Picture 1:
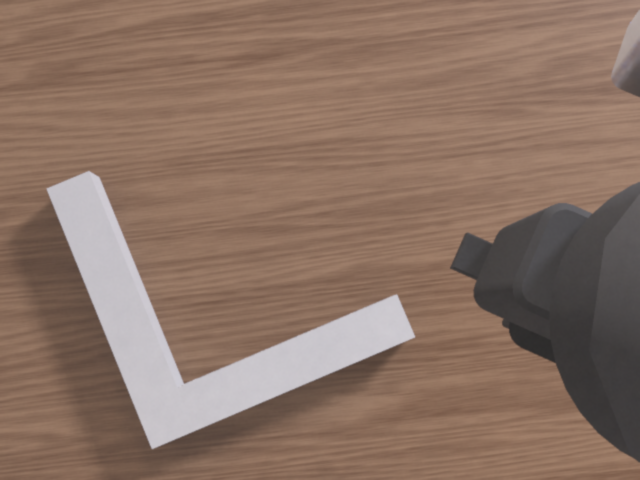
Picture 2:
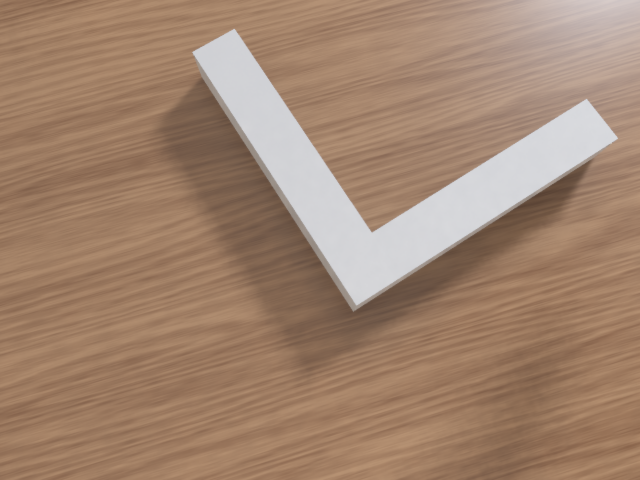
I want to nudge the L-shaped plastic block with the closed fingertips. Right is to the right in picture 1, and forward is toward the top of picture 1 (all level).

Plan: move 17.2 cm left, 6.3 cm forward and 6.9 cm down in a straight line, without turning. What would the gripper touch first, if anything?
Nothing
